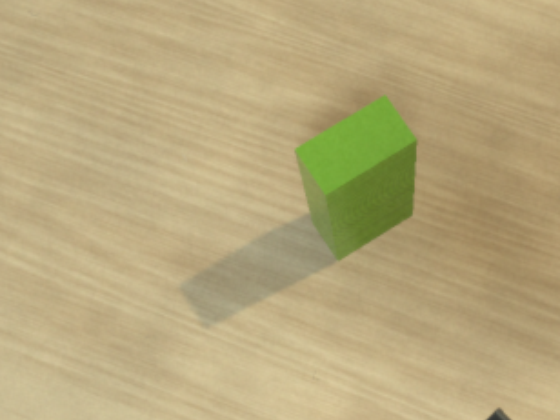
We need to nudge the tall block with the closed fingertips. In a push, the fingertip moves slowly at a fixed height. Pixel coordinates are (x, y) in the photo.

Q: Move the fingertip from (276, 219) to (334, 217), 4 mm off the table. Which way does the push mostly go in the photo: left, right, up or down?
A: right

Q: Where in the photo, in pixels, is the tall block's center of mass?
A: (359, 185)

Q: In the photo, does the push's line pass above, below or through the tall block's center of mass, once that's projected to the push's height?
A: Through it

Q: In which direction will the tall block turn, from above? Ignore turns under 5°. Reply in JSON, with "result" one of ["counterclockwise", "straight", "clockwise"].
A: {"result": "straight"}
